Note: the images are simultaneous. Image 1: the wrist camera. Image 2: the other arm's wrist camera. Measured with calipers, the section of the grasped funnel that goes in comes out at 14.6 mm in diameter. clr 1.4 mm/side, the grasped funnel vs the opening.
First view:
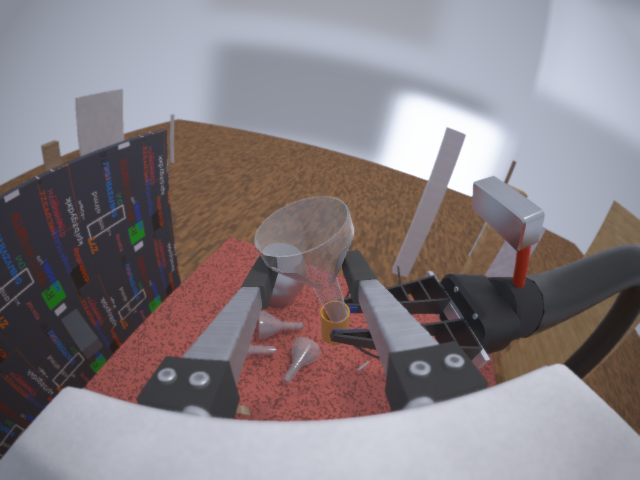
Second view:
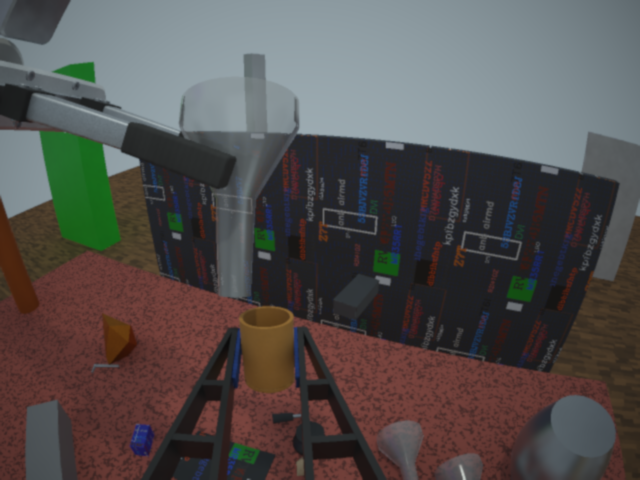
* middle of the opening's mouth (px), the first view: (335, 311)
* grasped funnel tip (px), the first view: (338, 316)
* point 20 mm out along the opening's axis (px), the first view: (335, 291)
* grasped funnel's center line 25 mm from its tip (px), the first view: (328, 290)
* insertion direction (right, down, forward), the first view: [0.05, 0.82, 0.57]
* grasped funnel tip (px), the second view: (234, 295)
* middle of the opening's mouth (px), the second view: (266, 316)
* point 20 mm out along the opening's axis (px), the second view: (263, 264)
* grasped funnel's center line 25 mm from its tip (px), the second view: (235, 226)
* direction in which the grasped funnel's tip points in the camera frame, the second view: [-0.01, 1.00, -0.04]
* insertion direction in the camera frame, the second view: [0.01, 0.98, 0.22]
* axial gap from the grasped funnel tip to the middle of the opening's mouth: 8.6 mm
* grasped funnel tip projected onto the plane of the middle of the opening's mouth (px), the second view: (236, 317)
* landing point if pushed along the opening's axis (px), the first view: (338, 324)

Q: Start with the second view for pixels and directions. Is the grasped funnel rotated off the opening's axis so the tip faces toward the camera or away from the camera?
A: toward

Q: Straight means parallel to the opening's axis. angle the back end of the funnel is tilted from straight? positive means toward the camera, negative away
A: -14.5°

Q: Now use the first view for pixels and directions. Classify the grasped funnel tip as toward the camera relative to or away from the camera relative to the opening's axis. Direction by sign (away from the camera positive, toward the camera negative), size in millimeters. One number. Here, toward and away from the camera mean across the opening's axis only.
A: -10.8

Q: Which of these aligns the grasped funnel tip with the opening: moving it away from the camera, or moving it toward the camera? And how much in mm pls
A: 10.8 mm away
